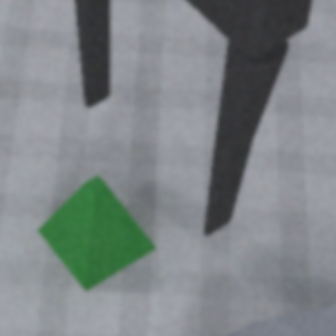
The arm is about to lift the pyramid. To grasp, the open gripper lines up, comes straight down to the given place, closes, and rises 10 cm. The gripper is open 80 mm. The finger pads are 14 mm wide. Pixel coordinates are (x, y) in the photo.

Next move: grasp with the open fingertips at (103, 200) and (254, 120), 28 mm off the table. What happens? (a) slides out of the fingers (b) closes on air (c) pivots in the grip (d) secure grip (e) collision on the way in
e
